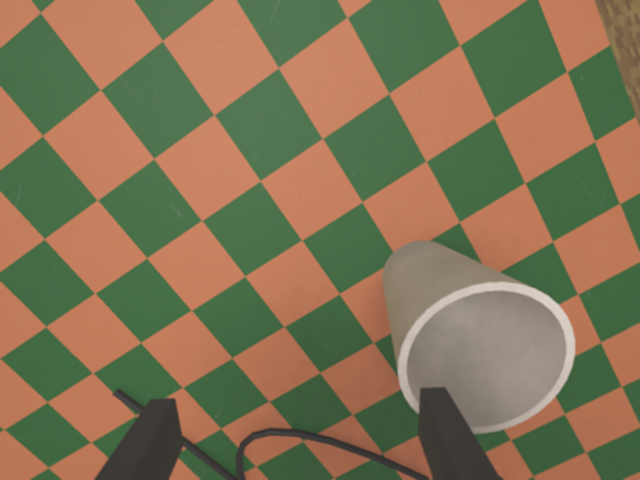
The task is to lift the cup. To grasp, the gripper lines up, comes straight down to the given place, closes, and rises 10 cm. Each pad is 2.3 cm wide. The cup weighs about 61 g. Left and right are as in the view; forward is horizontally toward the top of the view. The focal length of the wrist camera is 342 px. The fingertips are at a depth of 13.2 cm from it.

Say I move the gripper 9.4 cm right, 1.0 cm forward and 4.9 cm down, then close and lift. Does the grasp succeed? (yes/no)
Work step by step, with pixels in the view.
Open fingertips: (395, 328) and (572, 321)
Their height above the table: 5.6 cm
Way in: a finger hits the cup at (413, 396).
Answer: no
